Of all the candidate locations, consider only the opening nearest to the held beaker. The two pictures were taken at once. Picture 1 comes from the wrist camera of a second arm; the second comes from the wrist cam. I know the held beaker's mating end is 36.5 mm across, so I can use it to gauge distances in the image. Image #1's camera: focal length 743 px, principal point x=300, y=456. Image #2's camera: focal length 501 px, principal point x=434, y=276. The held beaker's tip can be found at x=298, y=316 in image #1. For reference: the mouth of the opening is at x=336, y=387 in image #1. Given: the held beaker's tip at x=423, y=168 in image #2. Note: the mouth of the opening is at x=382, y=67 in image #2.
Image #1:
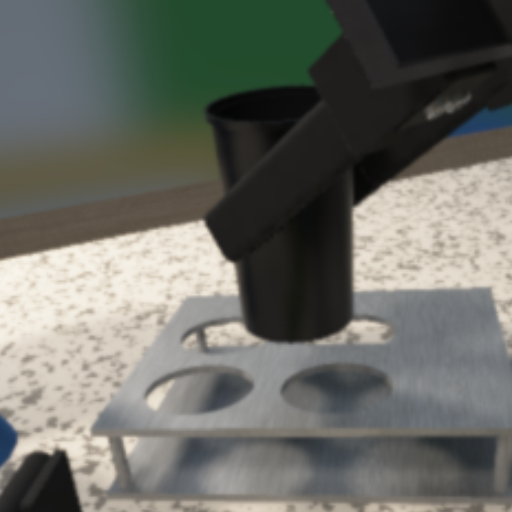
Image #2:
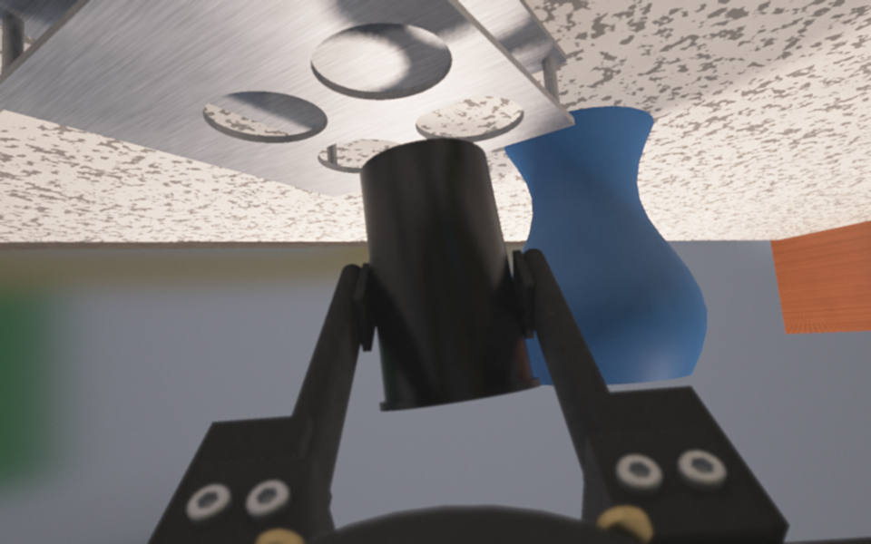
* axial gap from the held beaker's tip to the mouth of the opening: 28 mm
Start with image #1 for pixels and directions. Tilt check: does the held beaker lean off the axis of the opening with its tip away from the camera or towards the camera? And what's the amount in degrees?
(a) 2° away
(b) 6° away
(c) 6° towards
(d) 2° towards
b
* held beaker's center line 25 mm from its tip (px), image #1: x=292, y=242
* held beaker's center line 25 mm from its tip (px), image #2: x=436, y=252
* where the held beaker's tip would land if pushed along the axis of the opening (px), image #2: x=415, y=77
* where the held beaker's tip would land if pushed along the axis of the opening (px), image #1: x=304, y=392
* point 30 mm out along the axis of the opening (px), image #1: x=332, y=304
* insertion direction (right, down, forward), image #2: [-0.08, -0.99, 0.12]
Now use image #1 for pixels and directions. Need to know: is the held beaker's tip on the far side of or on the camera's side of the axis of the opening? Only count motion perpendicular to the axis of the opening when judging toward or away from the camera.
camera's side
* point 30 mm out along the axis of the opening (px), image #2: x=390, y=170
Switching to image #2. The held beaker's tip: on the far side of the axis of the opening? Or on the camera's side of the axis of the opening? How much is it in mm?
far side, 7 mm
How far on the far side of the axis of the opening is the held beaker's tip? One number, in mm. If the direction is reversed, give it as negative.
7
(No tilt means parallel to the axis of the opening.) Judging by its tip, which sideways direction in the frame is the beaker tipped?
Left
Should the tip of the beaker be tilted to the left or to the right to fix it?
The tip should be tilted to the right.
